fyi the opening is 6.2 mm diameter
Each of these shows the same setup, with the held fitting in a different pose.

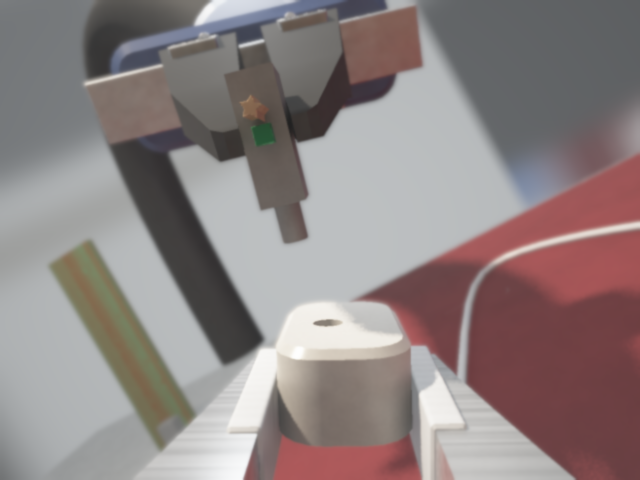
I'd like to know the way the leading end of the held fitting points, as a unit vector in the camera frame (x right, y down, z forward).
[0.24, 0.96, 0.16]

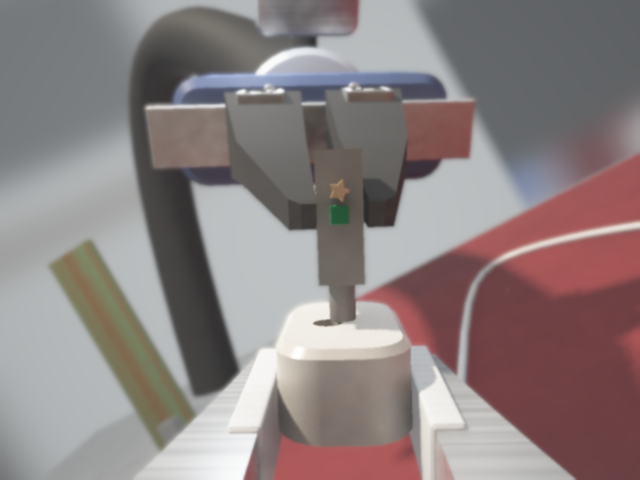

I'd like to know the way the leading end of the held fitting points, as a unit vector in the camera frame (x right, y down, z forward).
[0.03, 1.00, 0.07]

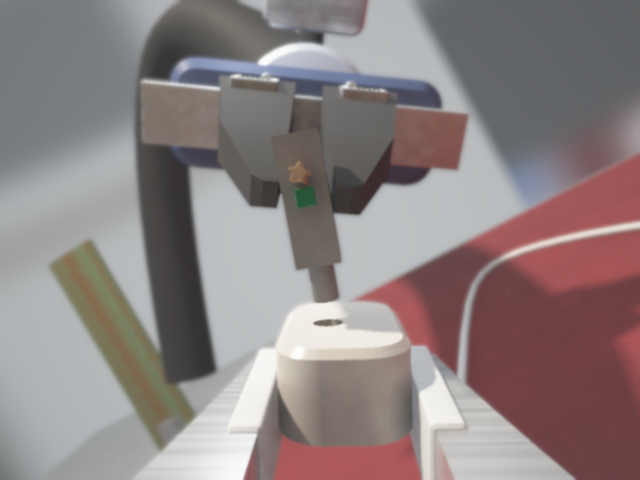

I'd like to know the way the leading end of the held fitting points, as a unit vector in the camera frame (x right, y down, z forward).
[0.18, 0.98, 0.09]
